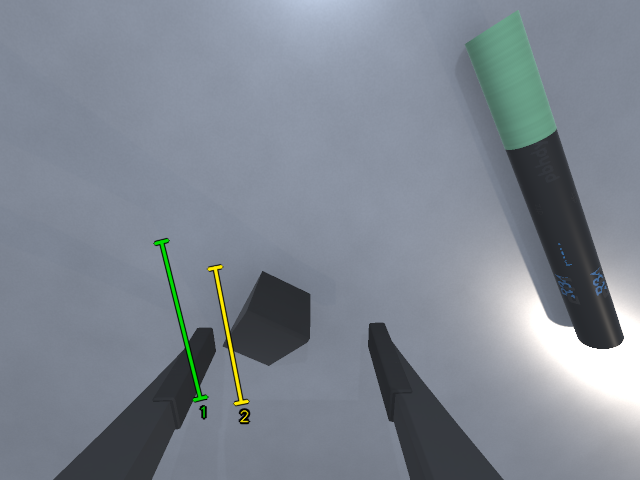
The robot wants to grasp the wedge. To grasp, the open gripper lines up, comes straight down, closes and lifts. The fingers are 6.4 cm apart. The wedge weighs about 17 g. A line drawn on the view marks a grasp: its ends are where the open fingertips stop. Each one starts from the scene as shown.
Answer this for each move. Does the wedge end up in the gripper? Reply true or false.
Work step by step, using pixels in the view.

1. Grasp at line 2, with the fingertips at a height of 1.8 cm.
Open fingertips: [215, 267] and [241, 402]
Way in: clear.
The fingers overlap it by 0.4 cm from their tips.
They meet a corner or a slope.
That's too steep for friction to hold.
Answer: false

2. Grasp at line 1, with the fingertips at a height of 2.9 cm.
Open fingertips: [161, 242] and [200, 398]
Way in: clear.
Between the pads: nothing. They close 1.6 cm to the side of it.
Answer: false
